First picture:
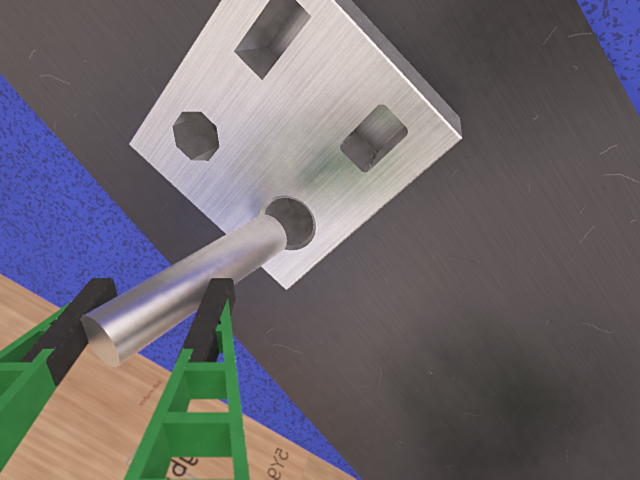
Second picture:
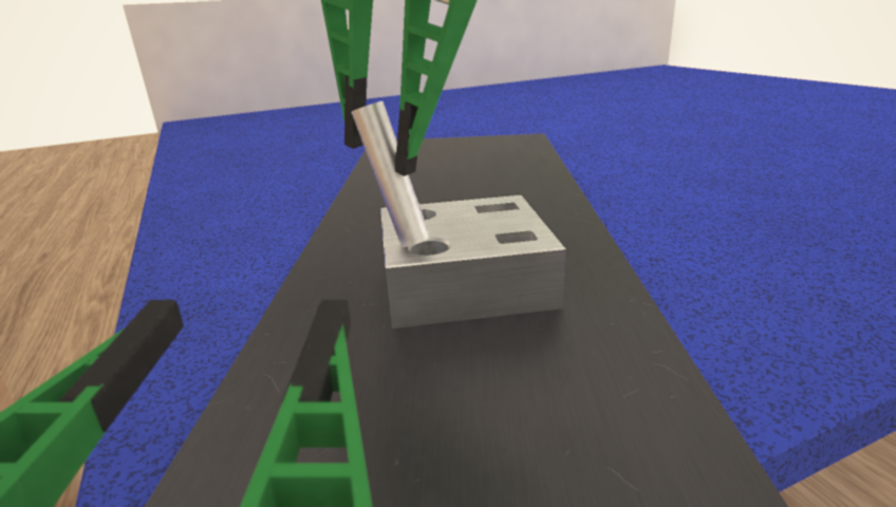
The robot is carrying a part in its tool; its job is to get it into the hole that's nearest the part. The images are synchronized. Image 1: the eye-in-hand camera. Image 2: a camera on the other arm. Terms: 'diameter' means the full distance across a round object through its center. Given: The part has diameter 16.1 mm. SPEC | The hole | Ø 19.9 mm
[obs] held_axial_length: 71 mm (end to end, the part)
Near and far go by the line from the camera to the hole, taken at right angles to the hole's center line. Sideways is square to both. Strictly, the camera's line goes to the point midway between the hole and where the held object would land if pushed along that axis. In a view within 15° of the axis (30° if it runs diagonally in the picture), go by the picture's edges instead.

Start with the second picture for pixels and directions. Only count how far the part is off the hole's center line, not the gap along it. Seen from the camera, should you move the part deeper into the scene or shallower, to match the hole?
Shallower
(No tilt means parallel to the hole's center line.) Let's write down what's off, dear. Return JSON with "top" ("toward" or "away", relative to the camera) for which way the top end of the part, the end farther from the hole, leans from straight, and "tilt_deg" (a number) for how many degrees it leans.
{"top": "away", "tilt_deg": 11}
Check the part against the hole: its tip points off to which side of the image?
Right
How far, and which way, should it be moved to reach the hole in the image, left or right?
7.1 mm right
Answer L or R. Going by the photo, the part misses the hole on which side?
L
